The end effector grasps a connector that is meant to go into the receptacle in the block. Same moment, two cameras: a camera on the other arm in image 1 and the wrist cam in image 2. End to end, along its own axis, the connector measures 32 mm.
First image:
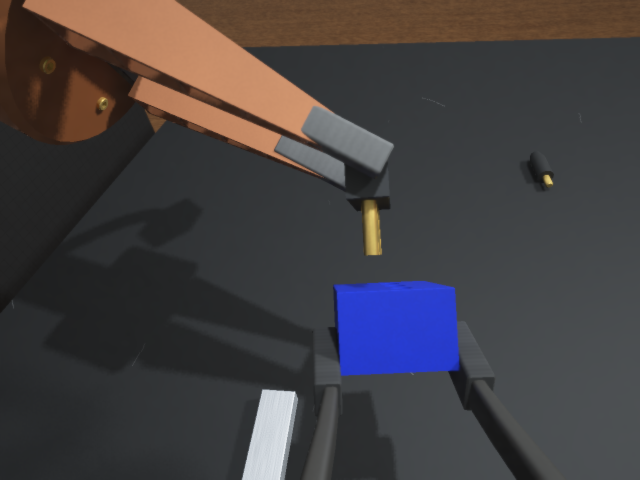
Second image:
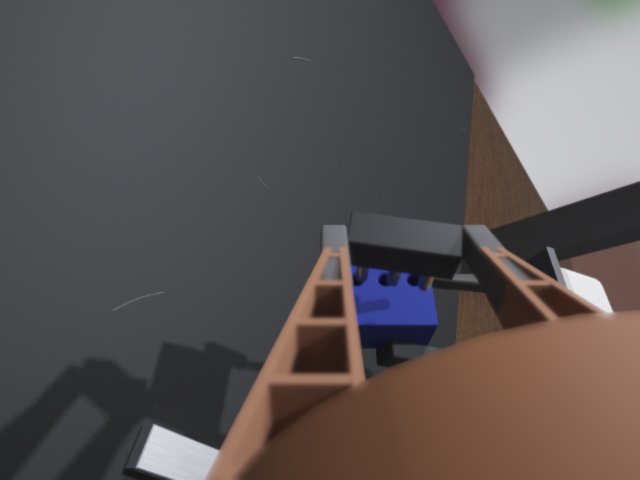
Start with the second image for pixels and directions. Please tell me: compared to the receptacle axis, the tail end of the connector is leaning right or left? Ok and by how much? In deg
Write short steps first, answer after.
Leading end at x=392, y=281
30 mm back along its center line: x=404, y=235
If it were straight, that would be at x=404, y=235
The difference has a component of 0.2 px right
At about 3.08 px/mm, that's 0.2 / 3.08 = 0.1 mm
Its tail end leans asin(0.1 / 30) = 0° that way
Answer: 0°
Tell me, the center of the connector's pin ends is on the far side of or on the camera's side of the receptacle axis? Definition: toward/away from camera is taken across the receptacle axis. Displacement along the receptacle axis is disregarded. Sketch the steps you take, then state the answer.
The second image: leading end at x=392, y=281, receptacle at x=384, y=279
The first image: leading end at x=373, y=255, receptacle at x=394, y=285
Let g be the gap along the axis, d the offset away from the second image's camera, and s the offset to the right in the second image
s ≈ 3.1 mm
In the second image it looks 0.1 mm out along the axis: 0.52 g + 0.86 d - 0.01 s = 0.1
In the first image it looks 10.5 mm out along the axis: 1.0 g - 0.01 d - 0.07 s = 10.5
Solving: g = 10.7 mm, d = -6.3 mm
Answer: camera's side
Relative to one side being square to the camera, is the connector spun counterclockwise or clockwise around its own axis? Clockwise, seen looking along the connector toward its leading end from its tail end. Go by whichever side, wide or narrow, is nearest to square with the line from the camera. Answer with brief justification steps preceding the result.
Across its leading end, its midline runs from x=356, y=275 to x=429, y=286
Square to the camera, that would run from x=357, y=271 to x=428, y=290
So it's rolled about 8° counterclockwise
Answer: counterclockwise
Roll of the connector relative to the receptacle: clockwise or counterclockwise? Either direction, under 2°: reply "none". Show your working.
Across its leading end, its midline runs from x=356, y=275 to x=429, y=286
Matched to the receptacle, that would run from x=355, y=281 to x=429, y=281
So it's rolled about 9° clockwise
Answer: clockwise
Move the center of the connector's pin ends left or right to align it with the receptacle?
left
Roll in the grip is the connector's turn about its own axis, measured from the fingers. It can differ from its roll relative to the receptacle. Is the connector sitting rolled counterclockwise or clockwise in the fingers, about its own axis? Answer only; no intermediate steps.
clockwise
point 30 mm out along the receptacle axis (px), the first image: x=390, y=197
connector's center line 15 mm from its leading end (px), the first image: x=371, y=210
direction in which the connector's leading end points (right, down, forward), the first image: [0.05, 1.00, -0.04]
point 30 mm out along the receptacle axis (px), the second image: x=394, y=237
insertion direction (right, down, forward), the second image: [0.00, 0.56, 0.83]
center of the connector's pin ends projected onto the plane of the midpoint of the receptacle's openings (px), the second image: x=389, y=294
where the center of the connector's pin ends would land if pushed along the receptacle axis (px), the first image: x=374, y=286
